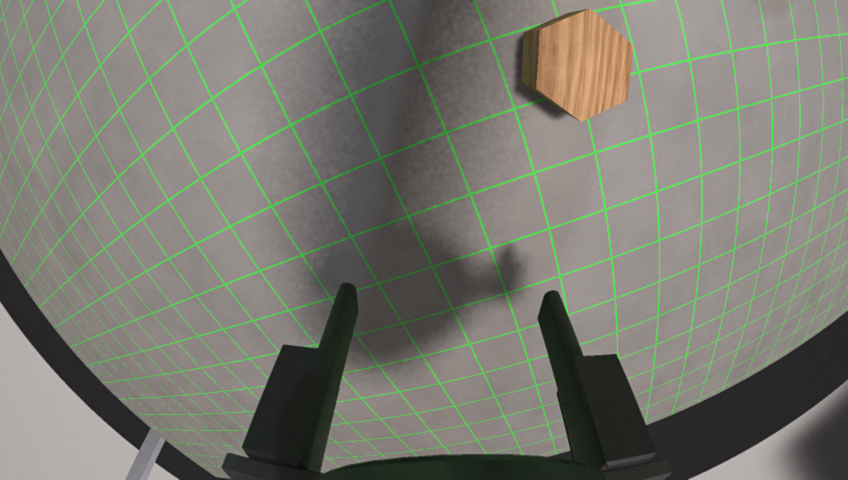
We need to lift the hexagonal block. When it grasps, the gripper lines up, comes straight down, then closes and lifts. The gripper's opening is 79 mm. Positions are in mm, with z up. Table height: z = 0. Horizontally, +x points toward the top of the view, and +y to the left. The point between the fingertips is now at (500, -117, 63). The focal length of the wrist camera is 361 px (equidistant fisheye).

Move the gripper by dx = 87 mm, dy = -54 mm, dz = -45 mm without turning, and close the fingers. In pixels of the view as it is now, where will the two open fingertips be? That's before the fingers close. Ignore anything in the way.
(486, 75) and (643, 98)

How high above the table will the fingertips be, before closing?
19 mm

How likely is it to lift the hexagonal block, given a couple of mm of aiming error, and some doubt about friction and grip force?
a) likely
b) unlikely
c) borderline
a

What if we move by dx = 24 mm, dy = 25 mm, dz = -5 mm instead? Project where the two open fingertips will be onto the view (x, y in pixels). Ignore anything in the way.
(296, 244) and (488, 253)

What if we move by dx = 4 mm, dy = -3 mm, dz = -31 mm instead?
(375, 253) and (533, 260)
